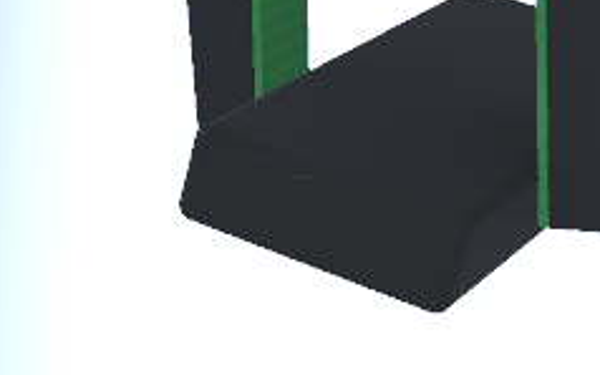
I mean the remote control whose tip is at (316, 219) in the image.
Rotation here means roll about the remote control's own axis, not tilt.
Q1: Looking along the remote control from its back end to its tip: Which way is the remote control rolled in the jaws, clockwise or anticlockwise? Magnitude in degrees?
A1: anticlockwise, 16°
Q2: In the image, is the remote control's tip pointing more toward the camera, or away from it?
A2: toward
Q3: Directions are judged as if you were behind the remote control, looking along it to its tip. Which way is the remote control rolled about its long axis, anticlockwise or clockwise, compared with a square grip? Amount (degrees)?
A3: anticlockwise, 16°
